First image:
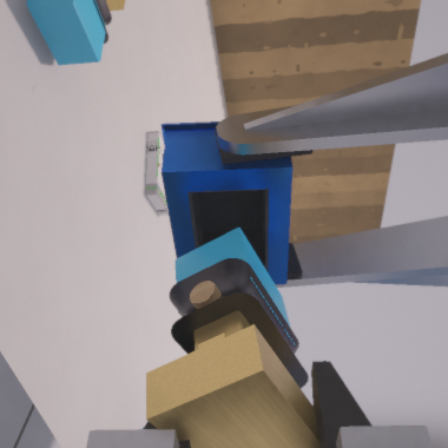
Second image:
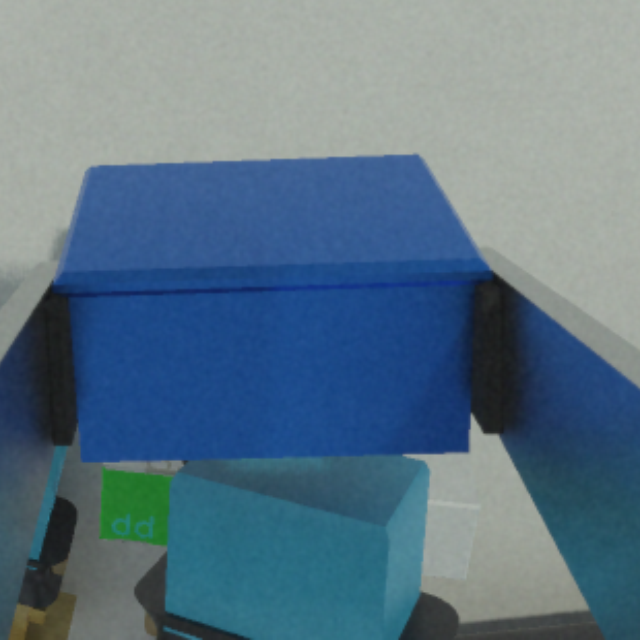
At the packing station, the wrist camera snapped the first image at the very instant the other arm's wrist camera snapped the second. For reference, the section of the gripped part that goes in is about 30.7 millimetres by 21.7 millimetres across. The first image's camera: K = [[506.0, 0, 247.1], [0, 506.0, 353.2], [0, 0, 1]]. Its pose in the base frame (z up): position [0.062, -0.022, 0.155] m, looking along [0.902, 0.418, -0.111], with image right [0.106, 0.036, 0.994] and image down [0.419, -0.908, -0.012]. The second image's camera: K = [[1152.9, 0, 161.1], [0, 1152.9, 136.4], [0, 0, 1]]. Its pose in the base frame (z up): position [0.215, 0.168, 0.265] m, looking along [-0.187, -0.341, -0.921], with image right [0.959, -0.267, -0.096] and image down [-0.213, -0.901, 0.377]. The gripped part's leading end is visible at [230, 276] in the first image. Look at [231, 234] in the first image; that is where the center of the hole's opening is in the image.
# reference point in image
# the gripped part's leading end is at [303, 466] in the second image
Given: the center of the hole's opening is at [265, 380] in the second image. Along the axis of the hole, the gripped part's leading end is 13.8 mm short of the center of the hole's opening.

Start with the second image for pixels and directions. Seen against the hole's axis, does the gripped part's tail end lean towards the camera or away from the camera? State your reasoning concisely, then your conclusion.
Tip at [303, 466]
20 mm back along its center line: [295, 596]
If it were straight, that would be at [304, 587]
The difference has a component of 10.3 px towards the camera
At about 4.66 px/mm, that's 10.3 / 4.66 = 2.2 mm
Its tail end leans asin(2.2 / 20) = 6° that way, so its tip points away from the camera
=> Towards
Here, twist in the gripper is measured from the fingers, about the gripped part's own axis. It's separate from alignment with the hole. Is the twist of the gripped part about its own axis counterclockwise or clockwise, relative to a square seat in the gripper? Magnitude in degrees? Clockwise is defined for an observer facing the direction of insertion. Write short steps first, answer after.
Across its tip, its midline runs from [207, 442] to [406, 492]
Square in the fingers, that would run from [198, 461] to [407, 470]
So it's rolled about 25° counterclockwise
=> Counterclockwise, 25°
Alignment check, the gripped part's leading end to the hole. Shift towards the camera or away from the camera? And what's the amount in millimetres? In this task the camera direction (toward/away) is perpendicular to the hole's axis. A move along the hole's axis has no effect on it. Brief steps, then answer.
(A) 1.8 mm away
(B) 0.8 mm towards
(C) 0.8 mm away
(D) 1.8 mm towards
The second image: tip at [303, 466], hole at [265, 380]
The first image: tip at [230, 276], hole at [231, 234]
Let g be the gap along the axis, d the offset away from the second image's camera, and s the offset to the right in the second image
s ≈ 5.0 mm
In the second image it looks 11.7 mm out along the axis: 0.88 g - 0.48 d + 0.01 s = 11.7
In the first image it looks -0.3 mm across the axis (right is positive): -1.0 d + 0.1 s = -0.3
Solving: g = 13.7 mm, d = 0.8 mm
=> B
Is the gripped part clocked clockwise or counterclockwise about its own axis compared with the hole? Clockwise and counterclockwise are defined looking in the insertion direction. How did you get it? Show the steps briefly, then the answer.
Across its tip, its midline runs from [207, 442] to [406, 492]
Matched to the hole, that would run from [198, 461] to [408, 471]
So it's rolled about 25° counterclockwise
=> Counterclockwise
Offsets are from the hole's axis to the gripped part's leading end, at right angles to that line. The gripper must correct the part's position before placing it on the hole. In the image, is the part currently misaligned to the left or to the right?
To the right
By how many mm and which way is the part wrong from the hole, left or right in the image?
5.0 mm right
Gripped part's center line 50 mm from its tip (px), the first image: [253, 404]
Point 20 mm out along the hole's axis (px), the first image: [231, 278]
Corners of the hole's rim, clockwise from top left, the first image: [191, 194], [265, 191], [265, 269], [201, 271]
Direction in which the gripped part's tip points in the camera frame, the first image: [-0.13, -0.73, 0.66]
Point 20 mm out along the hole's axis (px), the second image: [268, 508]
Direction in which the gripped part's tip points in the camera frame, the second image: [0.03, -0.98, -0.19]
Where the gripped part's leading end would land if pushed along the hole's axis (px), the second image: [302, 378]
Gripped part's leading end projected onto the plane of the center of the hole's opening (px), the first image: [230, 246]
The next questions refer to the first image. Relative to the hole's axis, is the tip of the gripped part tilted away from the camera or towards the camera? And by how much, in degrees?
Away, 5°
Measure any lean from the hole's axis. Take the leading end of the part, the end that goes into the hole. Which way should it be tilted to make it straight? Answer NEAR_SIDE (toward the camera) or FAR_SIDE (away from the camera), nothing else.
NEAR_SIDE
